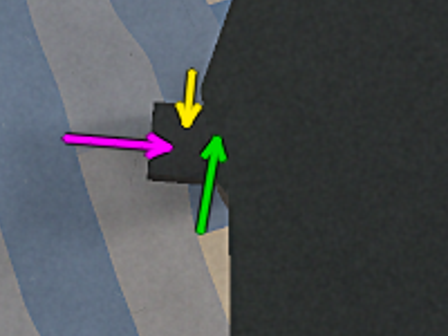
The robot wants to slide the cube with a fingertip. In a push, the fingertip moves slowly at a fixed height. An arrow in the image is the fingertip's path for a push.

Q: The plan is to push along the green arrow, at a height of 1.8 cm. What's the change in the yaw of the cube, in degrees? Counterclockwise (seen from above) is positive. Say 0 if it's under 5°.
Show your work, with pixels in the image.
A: The push goes from [200, 230] to [216, 139].
In the image, it goes mostly up.
The center of mass is at [185, 145].
The push's line passes right of the center of mass.
Pushing up, right of the center of mass, turns it counterclockwise.
Answer: 42
